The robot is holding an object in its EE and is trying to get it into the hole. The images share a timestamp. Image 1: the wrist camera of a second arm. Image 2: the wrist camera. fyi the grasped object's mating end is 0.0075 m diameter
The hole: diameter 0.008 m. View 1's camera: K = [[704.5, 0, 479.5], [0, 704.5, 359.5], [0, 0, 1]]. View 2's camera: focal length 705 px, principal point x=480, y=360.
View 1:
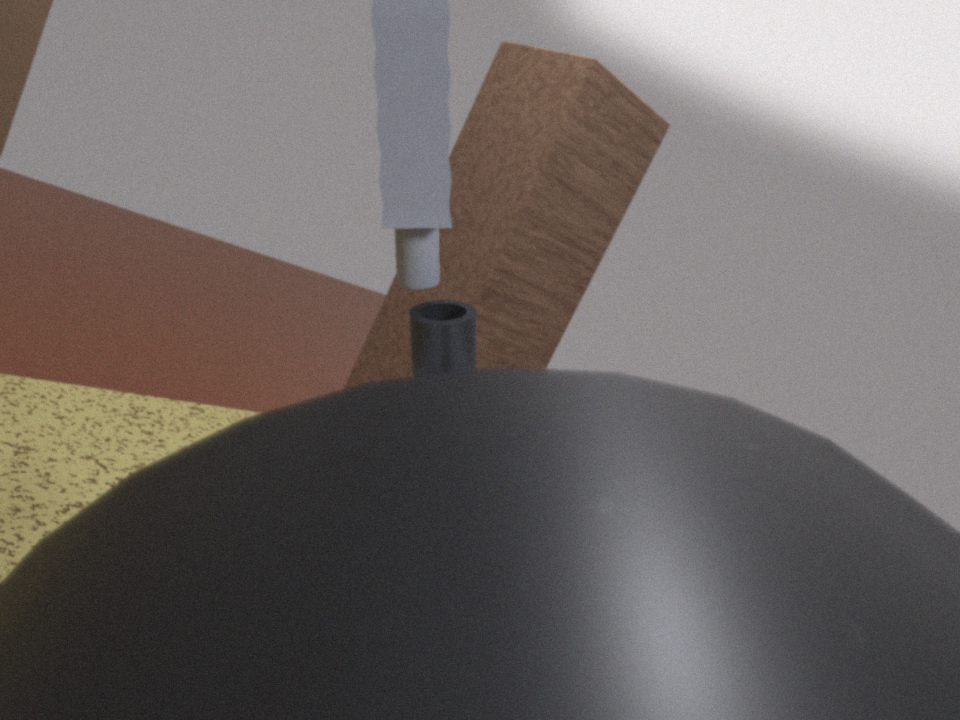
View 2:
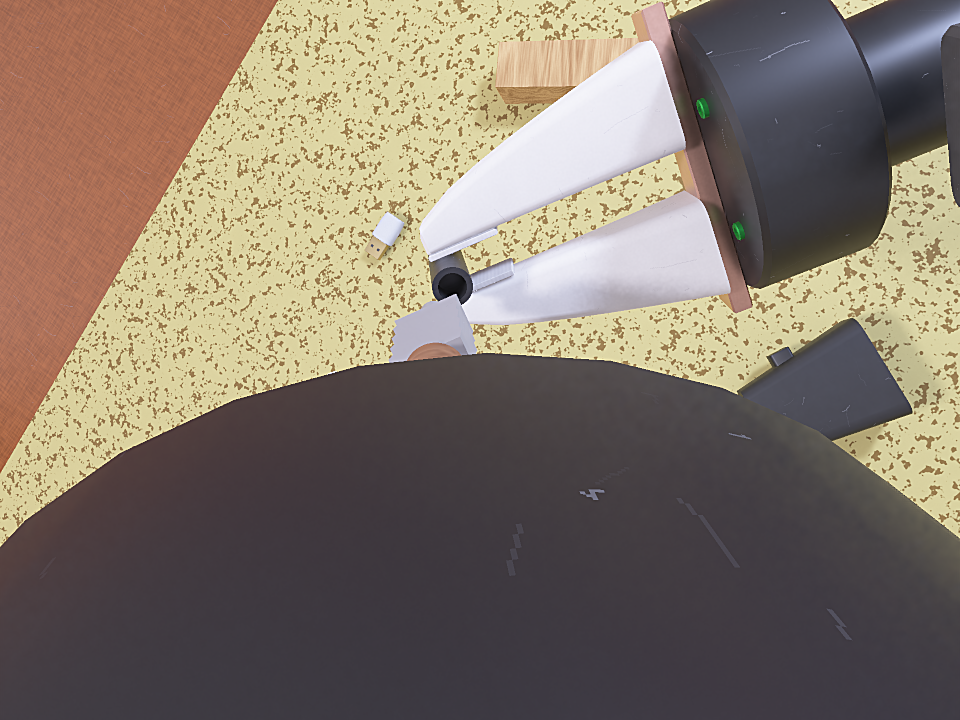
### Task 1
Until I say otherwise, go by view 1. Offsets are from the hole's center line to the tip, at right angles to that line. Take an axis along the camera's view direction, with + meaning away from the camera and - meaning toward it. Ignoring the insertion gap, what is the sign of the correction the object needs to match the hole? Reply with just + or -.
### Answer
-

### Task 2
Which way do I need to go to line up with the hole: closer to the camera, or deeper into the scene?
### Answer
Closer to the camera.

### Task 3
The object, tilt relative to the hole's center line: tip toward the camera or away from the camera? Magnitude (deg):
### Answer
toward, 1°

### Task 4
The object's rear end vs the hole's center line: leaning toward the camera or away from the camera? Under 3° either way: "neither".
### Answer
neither
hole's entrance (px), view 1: x=442, y=311
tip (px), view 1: x=418, y=282
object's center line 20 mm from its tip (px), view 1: x=414, y=165
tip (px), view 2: x=433, y=313
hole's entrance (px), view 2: x=452, y=287
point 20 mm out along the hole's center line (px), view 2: x=457, y=306
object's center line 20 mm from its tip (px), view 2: x=434, y=336
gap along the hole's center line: 2.6 mm
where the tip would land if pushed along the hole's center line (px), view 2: x=433, y=311
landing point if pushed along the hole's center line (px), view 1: x=418, y=296
